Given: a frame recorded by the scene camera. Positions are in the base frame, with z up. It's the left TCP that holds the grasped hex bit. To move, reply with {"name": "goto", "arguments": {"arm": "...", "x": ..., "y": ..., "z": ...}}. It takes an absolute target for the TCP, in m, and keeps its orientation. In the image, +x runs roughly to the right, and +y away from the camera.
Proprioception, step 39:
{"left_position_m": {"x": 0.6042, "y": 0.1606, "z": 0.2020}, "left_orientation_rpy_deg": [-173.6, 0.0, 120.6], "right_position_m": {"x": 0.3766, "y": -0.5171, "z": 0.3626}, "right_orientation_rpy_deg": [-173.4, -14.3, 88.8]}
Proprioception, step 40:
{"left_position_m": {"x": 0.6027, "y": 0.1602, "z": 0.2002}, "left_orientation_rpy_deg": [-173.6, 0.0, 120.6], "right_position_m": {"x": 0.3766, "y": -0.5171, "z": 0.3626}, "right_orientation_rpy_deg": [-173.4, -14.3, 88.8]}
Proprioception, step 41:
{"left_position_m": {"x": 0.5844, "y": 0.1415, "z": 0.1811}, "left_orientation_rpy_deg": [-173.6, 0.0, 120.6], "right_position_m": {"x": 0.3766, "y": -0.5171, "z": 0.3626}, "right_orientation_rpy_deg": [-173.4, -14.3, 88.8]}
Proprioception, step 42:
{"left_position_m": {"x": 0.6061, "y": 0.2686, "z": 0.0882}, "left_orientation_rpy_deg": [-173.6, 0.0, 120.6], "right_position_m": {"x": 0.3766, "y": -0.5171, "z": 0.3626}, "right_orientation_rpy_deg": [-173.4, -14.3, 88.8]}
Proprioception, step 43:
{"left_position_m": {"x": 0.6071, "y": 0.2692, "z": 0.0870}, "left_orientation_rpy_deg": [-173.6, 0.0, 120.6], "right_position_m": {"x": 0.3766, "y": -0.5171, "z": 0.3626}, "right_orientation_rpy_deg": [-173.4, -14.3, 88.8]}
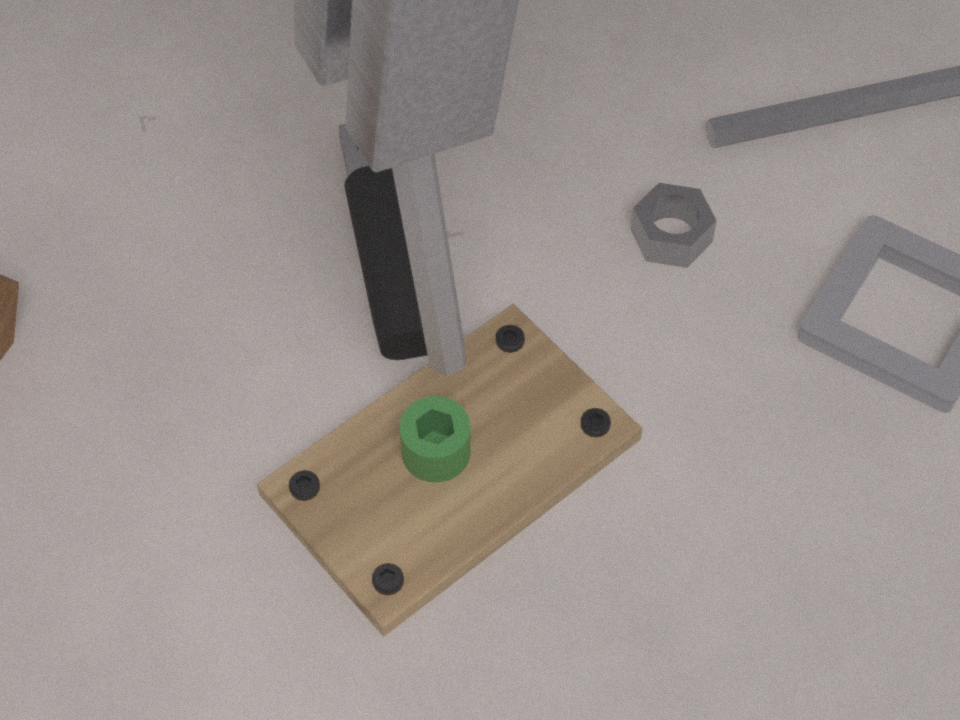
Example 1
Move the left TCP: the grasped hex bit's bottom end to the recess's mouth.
{"name": "goto", "arguments": {"arm": "left", "x": 0.6049, "y": 0.2669, "z": 0.0710}}

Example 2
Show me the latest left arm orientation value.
[-173.6, 0.0, 120.6]
